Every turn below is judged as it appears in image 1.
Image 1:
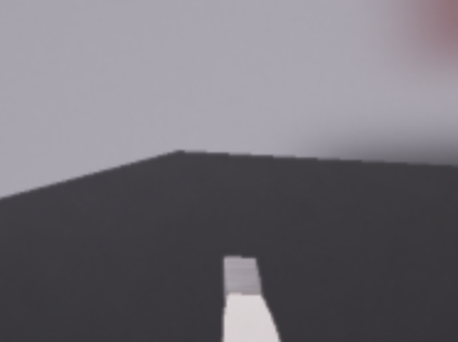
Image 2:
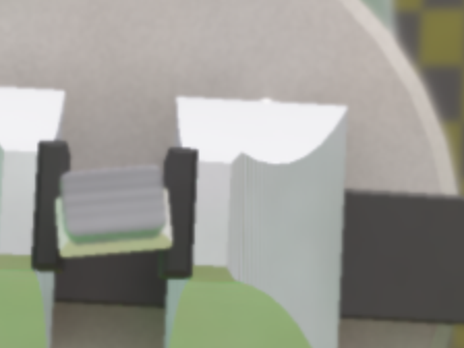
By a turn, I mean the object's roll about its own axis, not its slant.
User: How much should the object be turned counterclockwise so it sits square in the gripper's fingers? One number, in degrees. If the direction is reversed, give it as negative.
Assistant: +8.2
